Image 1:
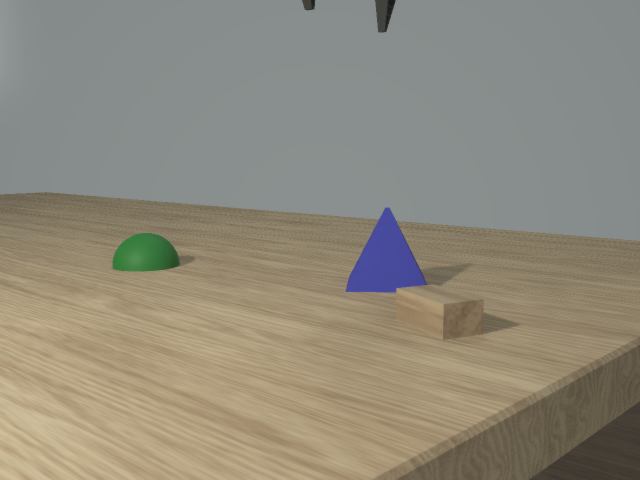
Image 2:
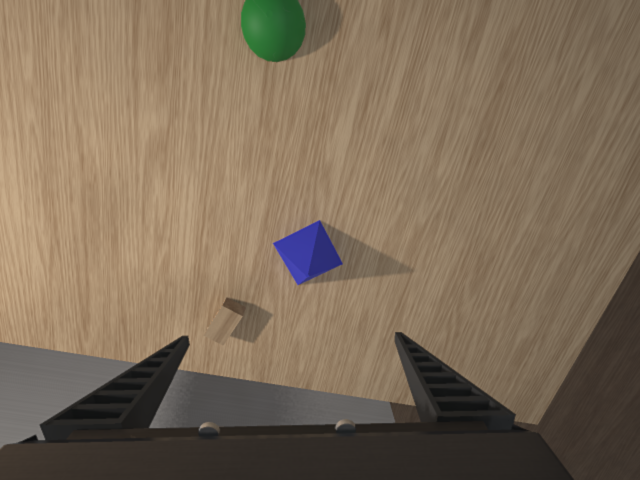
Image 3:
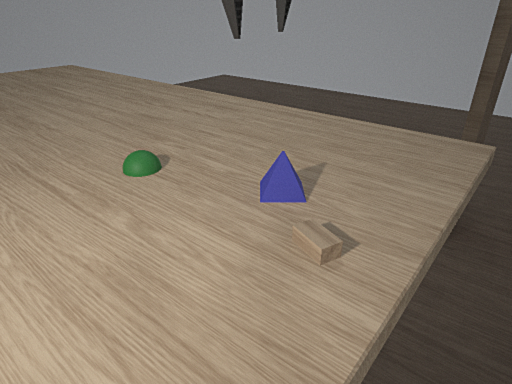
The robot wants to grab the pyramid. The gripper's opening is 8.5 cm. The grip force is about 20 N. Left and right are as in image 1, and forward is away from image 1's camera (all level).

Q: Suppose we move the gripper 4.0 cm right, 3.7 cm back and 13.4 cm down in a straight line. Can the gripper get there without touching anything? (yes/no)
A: yes
